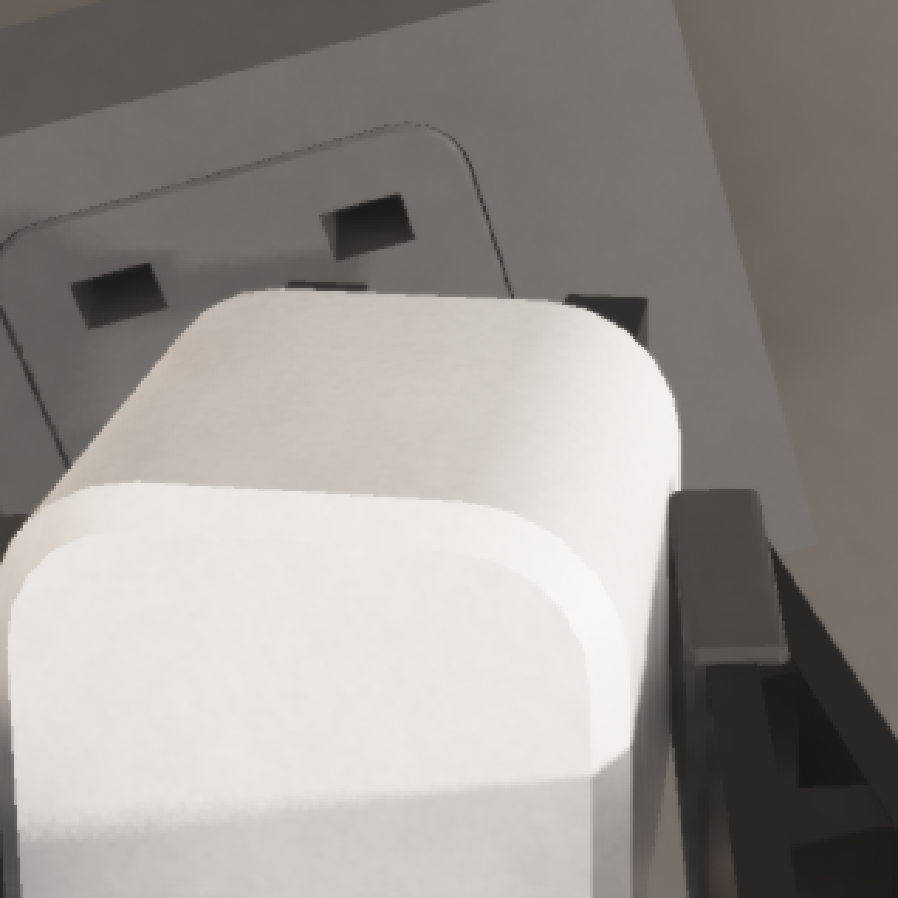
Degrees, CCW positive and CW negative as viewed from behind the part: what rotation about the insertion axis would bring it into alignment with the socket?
13.7°
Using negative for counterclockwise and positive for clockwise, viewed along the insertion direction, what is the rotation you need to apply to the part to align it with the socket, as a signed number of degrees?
-13.7°
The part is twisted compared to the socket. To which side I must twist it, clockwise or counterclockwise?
Counterclockwise
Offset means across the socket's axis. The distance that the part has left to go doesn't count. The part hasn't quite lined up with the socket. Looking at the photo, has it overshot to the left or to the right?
It has overshot to the right.
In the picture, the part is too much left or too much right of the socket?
Too much right
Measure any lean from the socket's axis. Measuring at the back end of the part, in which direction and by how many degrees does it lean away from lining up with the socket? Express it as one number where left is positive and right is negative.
+14.0°
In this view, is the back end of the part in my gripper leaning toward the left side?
Yes
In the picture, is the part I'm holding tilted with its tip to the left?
No
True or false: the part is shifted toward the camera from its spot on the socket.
True
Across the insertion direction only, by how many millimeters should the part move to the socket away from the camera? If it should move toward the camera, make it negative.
+5.0 mm
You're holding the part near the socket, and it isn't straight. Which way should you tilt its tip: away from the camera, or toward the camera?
toward
